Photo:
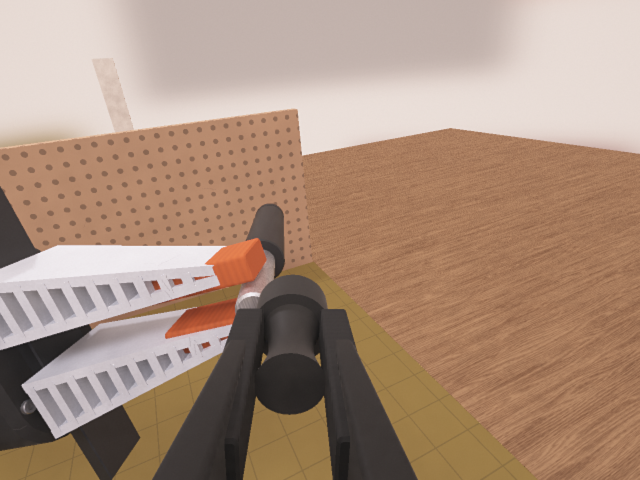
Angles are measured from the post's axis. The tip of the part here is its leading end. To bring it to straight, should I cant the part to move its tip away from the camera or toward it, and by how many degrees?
Tip away from the camera, 2°
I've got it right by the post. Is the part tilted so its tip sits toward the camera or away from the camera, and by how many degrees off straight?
Tip toward the camera, 2°
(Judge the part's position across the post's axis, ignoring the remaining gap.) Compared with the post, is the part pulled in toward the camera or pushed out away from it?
Pulled in
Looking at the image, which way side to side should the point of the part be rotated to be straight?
Left
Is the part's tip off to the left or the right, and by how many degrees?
The right, 2°
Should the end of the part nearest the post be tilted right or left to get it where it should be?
left
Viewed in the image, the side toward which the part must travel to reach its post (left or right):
Left
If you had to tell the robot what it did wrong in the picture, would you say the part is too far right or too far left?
I'd say it's too far right.
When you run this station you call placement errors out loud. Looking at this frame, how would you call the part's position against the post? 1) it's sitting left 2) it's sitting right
2
